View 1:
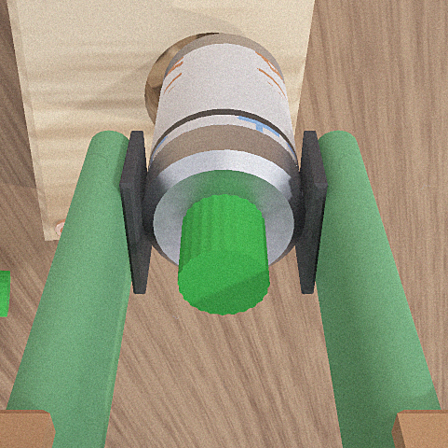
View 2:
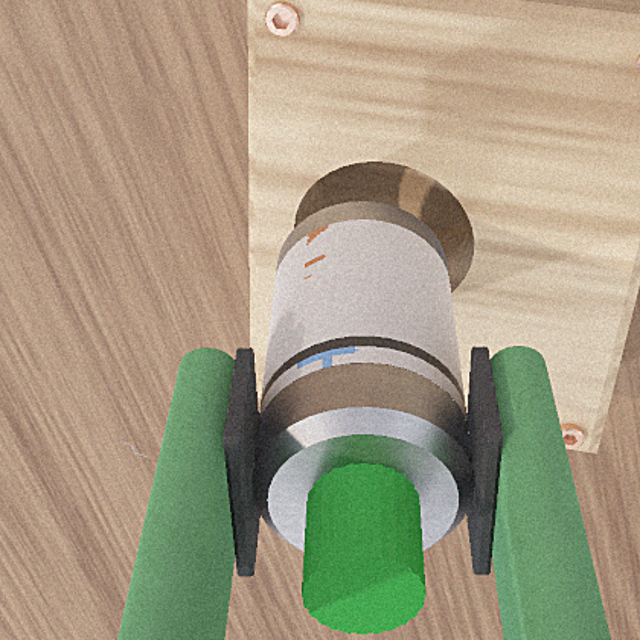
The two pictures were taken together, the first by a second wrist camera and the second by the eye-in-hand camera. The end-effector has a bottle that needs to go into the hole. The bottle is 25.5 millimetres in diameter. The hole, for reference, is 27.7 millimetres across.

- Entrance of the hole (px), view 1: (208, 94)
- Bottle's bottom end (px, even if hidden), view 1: (223, 88)
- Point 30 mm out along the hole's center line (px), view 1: (234, 172)
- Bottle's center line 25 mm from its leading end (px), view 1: (223, 153)
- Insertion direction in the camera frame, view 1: [-0.17, -0.61, 0.77]
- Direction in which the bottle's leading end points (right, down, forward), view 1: [0.00, -0.63, 0.78]
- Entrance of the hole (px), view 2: (383, 240)
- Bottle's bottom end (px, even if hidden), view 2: (362, 265)
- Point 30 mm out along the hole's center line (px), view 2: (346, 374)
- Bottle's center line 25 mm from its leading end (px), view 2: (362, 379)
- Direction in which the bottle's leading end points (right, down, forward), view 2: [-0.01, -0.52, 0.85]
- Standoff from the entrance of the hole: 3.1 mm
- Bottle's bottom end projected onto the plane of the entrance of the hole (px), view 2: (365, 253)
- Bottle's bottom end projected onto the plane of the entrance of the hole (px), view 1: (221, 81)
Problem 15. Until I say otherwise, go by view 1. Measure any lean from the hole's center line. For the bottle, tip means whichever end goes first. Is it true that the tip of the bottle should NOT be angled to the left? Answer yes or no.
no
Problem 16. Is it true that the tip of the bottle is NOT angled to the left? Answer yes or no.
yes
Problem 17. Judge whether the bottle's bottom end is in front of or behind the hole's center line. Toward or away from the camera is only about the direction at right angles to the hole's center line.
In front
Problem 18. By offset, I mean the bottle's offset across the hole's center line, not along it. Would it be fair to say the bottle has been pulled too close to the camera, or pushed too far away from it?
pulled
